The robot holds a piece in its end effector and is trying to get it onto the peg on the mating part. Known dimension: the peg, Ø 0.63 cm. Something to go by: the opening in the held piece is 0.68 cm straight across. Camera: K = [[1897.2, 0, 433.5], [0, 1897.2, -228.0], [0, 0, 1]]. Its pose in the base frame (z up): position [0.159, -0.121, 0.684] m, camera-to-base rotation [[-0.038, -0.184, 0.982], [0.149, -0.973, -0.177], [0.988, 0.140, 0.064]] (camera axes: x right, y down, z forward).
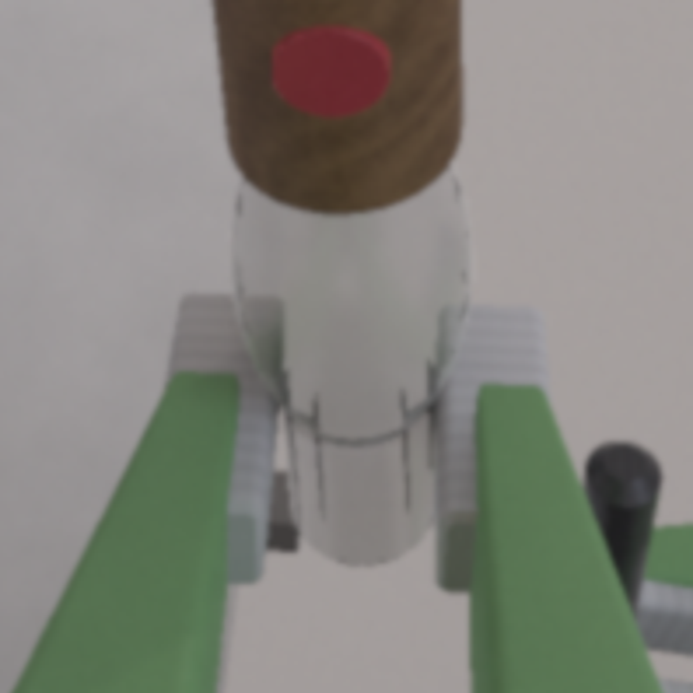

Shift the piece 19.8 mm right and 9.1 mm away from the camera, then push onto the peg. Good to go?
Not yet. Tilt the piece's tail end 3.5 degrees right, pivoting on its leading end. Then make that move, and slide it straight on.

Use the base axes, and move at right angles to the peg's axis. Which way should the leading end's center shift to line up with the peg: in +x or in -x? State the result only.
+x

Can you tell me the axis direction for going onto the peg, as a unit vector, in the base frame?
[0.39, -0.92, 0.10]

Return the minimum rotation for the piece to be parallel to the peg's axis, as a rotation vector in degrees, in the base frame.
[3, 1, -1]
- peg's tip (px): (625, 462)
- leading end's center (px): (364, 501)
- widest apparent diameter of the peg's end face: 45 px
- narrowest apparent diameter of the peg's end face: 36 px
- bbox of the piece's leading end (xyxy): [291, 438, 437, 567]
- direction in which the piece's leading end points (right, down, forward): [0.01, 0.82, 0.57]
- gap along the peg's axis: 3.0 mm
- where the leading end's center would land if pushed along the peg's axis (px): (363, 525)
